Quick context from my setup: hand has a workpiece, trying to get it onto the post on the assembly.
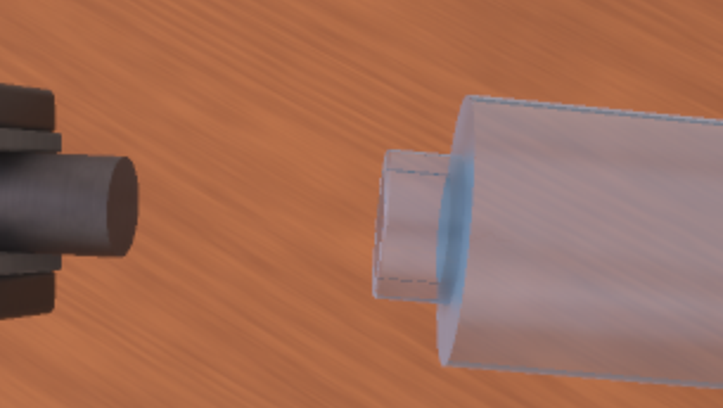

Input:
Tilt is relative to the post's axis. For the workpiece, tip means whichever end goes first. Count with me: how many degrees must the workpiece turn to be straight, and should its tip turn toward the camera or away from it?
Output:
11.2 degrees, away from the camera.
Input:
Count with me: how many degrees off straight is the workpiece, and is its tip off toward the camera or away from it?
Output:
11.2 degrees, toward the camera.
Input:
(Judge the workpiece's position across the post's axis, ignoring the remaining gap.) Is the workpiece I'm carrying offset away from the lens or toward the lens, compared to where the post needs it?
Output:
It's offset away from the lens.
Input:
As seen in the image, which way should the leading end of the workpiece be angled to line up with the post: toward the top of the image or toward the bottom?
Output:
bottom
